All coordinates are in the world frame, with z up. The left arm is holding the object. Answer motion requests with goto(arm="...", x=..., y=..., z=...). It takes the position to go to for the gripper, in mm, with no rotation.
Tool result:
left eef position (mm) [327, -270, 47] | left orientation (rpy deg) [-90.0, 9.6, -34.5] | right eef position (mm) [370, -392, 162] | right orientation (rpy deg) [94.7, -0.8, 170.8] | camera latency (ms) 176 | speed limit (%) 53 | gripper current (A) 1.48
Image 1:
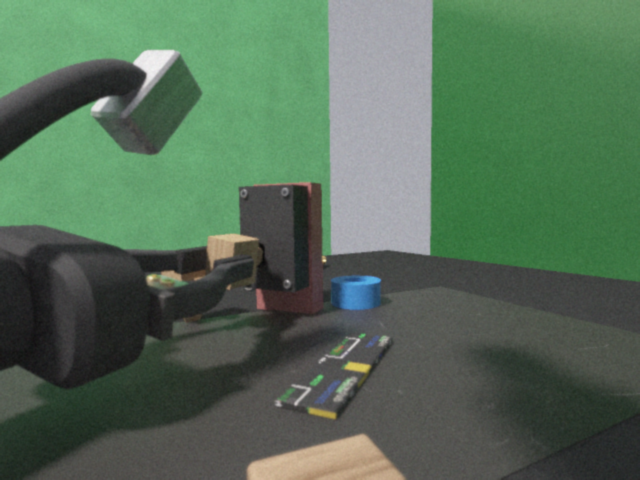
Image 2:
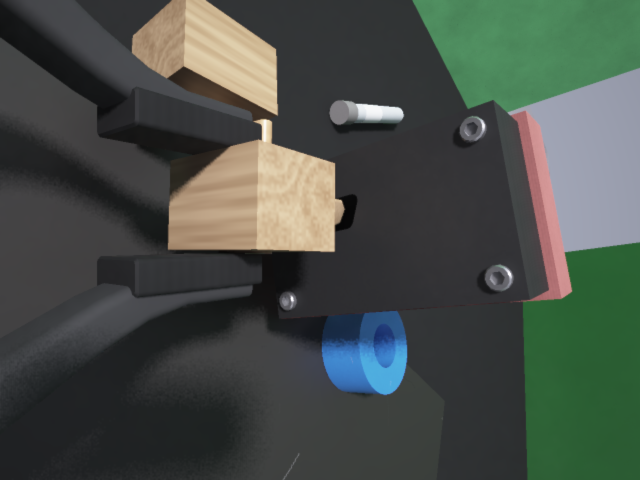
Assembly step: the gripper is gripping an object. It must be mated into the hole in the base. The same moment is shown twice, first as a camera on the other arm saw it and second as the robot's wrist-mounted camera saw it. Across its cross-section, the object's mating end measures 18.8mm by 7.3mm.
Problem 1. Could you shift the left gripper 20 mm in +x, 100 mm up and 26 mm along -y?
goto(arm="left", x=347, y=-296, z=147)
